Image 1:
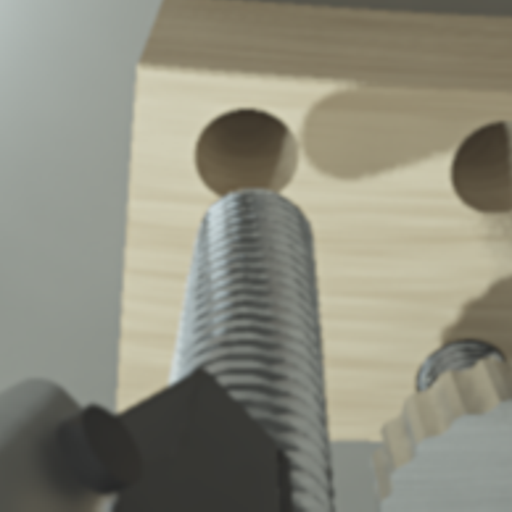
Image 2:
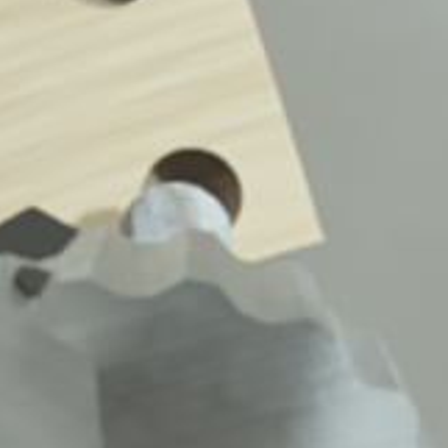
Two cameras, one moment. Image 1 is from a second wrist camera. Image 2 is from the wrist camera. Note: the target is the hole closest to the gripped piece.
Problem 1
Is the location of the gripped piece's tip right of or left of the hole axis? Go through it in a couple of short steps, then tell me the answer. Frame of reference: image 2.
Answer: Tip at [175, 237], hole at [191, 197]
Gap along the axis ≈ 28.7 mm
Pushed straight in, it lands at [183, 191]
Its miss has a component of 8.3 px left
Scale that way ≈ 6.1 px/mm
Offset = 8.3 / 6.1 = 1.4 mm
=> Left
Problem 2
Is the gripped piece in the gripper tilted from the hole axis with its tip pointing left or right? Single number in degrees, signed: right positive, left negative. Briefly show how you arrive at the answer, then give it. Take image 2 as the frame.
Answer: Tip at [175, 237]
50 mm back along its center line: [162, 358]
If it were straight, that would be at [150, 376]
The difference has a component of 12.7 px right
At about 10.64 px/mm, that's 12.7 / 10.64 = 1.2 mm
Its rear end leans asin(1.2 / 50) = 1° that way, so its tip points left
=> -1
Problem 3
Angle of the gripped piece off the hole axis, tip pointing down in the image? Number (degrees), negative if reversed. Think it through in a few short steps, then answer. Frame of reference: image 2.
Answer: Tip at [175, 237]
50 mm back along its center line: [162, 358]
If it were straight, that would be at [150, 376]
The difference has a component of 17.4 px up in the image
At about 9.86 px/mm, that's 17.4 / 9.86 = 1.8 mm
Its rear end leans asin(1.8 / 50) = 2° that way, so its tip points down in the image
=> +2
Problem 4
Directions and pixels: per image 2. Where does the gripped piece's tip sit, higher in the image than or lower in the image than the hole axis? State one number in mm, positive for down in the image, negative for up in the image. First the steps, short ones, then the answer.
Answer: Tip at [175, 237], hole at [191, 197]
Gap along the axis ≈ 28.7 mm
Pushed straight in, it lands at [183, 191]
Its miss has a component of 5.3 px up in the image
Scale that way ≈ 5.89 px/mm
Offset = 5.3 / 5.89 = 0.9 mm
=> -0.9
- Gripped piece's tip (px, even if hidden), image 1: [255, 238]
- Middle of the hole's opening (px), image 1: [246, 156]
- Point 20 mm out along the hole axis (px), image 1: [247, 204]
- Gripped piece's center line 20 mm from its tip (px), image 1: [251, 311]
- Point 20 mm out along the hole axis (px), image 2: [187, 227]
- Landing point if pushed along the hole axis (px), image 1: [252, 164]
